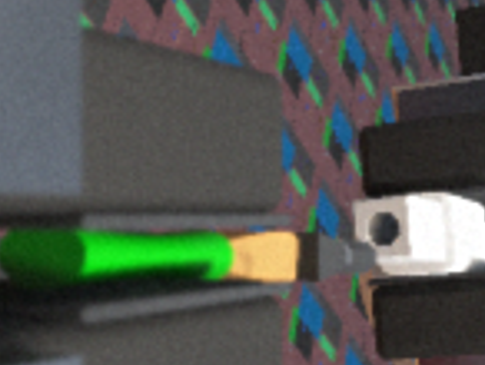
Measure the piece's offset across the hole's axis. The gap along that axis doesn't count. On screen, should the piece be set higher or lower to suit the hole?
higher
